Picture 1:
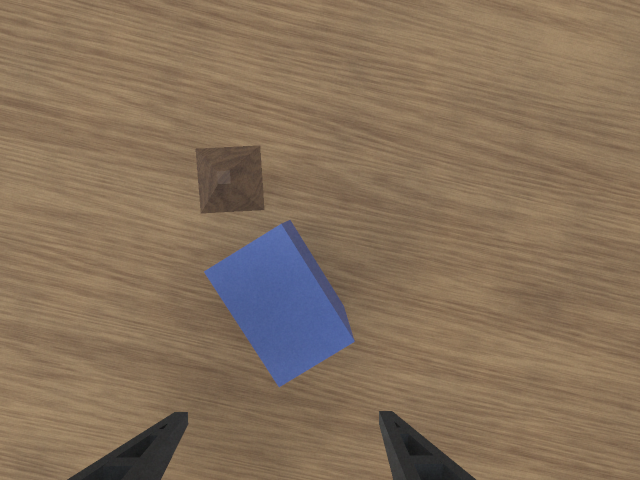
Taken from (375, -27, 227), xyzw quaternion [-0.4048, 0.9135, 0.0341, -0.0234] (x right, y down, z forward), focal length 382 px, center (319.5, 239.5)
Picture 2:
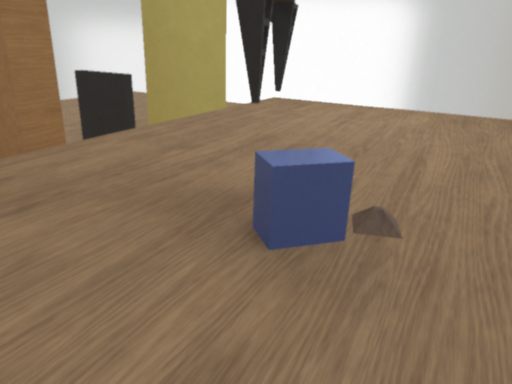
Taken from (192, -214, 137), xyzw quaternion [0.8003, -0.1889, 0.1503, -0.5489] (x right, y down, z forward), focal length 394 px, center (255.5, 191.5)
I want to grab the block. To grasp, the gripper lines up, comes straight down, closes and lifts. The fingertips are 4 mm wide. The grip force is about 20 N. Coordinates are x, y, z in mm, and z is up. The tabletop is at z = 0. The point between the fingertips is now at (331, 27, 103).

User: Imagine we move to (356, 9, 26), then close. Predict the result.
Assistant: It's held firmly, and lifts cleanly.
